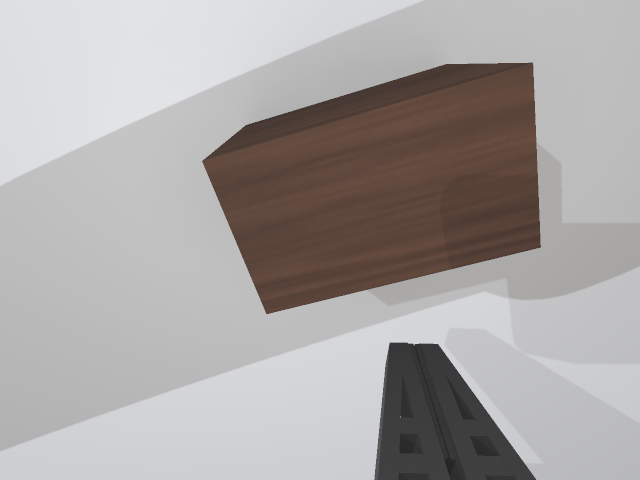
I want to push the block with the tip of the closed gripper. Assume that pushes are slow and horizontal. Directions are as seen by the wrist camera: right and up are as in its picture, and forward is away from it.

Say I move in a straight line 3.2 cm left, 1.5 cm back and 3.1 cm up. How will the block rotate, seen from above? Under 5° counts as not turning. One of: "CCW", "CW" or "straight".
CW

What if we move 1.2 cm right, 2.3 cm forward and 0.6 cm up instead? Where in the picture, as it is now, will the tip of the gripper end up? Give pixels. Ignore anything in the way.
(432, 311)

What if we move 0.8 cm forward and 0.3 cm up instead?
(403, 335)

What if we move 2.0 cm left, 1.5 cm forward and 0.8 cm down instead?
(328, 367)
